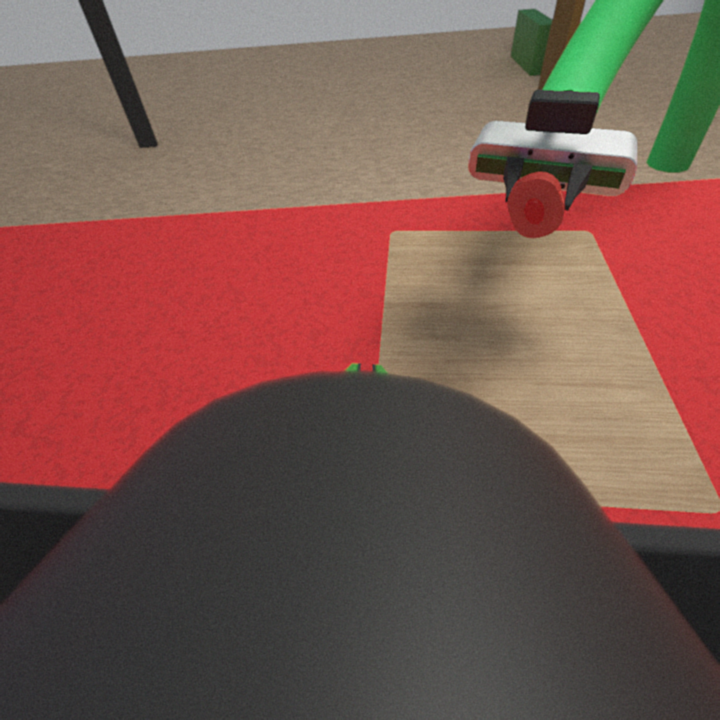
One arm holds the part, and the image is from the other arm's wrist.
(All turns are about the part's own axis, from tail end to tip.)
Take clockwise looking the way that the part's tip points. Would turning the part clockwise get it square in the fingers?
no
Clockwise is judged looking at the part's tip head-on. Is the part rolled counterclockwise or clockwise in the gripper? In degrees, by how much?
counterclockwise, 28°
